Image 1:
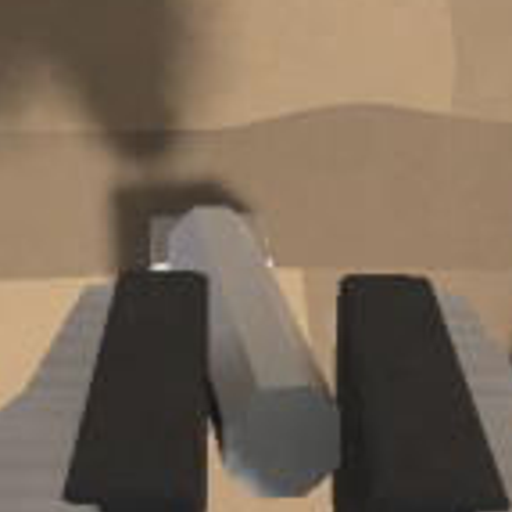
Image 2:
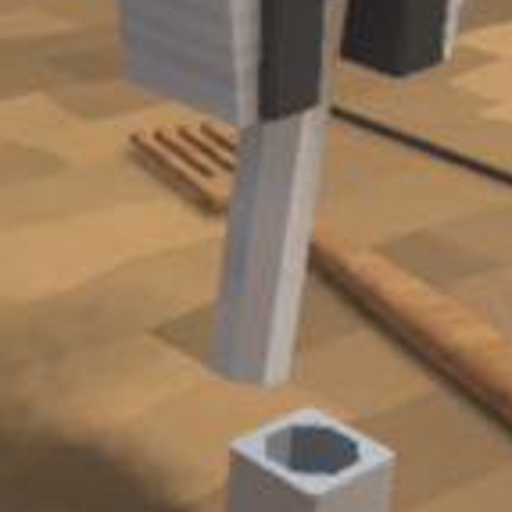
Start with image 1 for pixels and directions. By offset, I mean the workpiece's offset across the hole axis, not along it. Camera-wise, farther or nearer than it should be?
Nearer

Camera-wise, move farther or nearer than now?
Farther

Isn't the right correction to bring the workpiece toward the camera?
No

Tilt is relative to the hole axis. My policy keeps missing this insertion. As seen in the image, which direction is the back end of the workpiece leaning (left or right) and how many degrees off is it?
Right, 5 degrees

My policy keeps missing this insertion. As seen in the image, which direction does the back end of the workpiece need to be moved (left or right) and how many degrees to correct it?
Left, 5 degrees

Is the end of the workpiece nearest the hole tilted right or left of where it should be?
left
